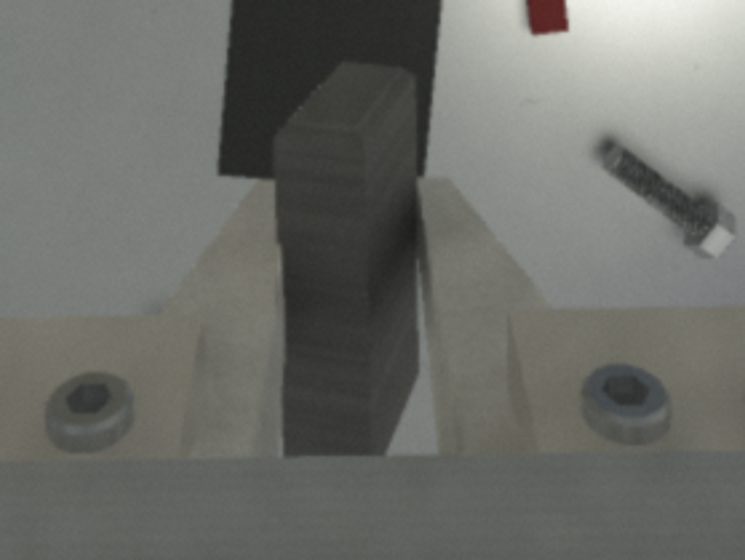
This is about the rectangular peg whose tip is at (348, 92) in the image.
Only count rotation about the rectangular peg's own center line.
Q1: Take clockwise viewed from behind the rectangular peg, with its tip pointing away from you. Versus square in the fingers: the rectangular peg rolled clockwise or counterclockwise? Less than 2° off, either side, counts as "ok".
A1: counterclockwise
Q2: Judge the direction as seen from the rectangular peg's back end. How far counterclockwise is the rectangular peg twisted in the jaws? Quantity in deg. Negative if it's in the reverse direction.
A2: 18
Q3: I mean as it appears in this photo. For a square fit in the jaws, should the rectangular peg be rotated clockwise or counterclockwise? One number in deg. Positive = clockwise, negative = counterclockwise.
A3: -18
